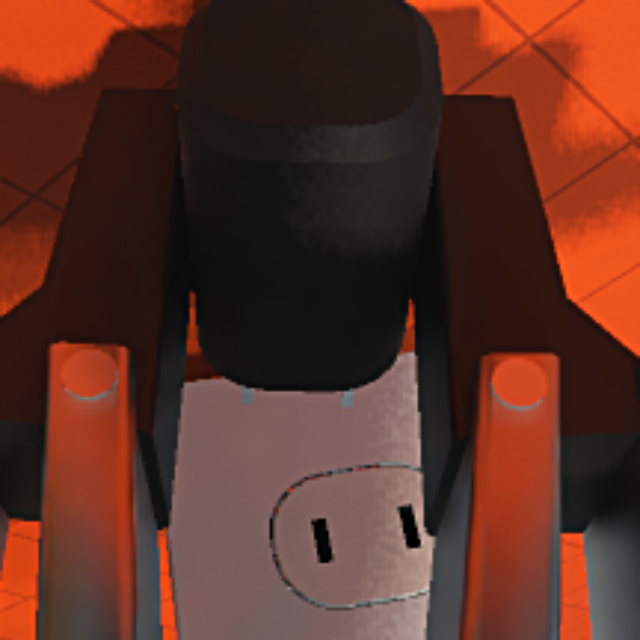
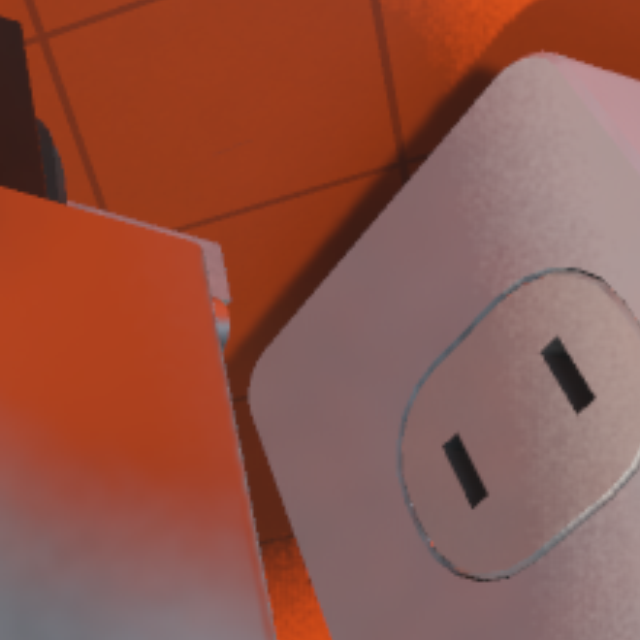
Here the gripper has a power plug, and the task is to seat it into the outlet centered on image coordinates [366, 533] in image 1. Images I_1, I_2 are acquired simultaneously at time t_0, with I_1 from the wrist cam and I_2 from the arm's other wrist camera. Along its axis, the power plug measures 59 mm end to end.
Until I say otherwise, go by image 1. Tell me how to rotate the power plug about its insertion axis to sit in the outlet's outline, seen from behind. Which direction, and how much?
Counterclockwise, 10 degrees

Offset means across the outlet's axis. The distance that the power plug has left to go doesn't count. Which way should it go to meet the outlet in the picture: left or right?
Right

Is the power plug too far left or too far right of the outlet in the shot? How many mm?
Left, 11.5 mm

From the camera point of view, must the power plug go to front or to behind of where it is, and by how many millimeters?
To front, 10.3 mm
